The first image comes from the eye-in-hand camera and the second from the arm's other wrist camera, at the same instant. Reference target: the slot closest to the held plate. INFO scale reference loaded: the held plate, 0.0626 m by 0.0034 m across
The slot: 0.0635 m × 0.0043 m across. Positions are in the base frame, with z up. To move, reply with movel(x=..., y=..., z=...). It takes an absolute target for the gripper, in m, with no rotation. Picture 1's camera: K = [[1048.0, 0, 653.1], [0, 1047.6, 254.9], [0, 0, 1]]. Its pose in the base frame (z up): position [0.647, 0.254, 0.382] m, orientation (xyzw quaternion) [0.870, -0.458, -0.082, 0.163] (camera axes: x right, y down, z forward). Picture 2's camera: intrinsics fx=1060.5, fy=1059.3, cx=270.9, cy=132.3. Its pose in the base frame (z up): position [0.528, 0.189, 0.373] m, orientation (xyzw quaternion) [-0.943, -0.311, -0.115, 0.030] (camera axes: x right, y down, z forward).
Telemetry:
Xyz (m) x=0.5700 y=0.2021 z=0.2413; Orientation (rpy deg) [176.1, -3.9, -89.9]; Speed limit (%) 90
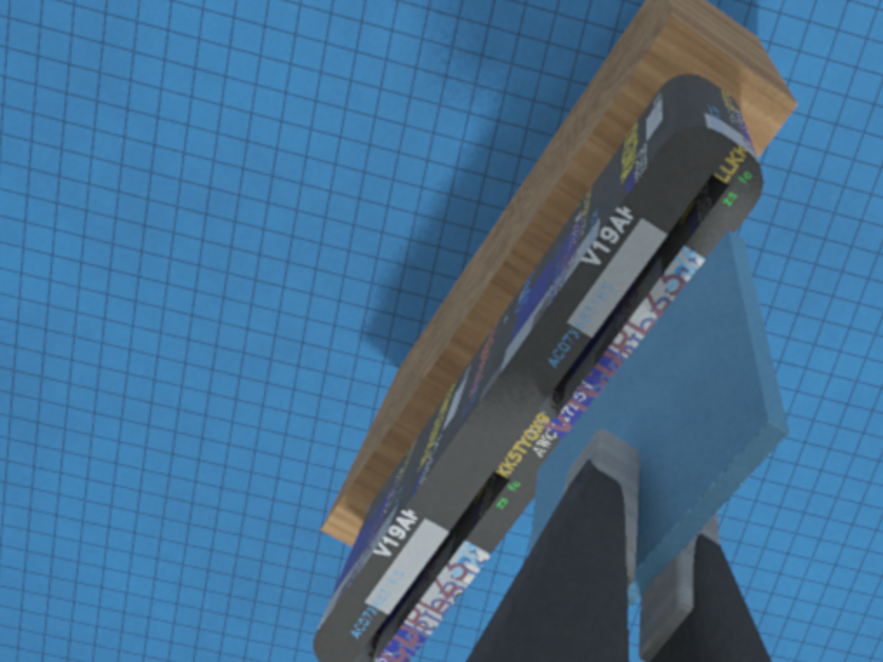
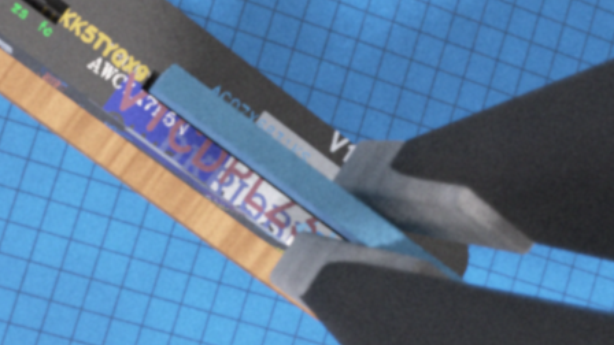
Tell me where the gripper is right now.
x=0.5700 y=0.2021 z=0.2413
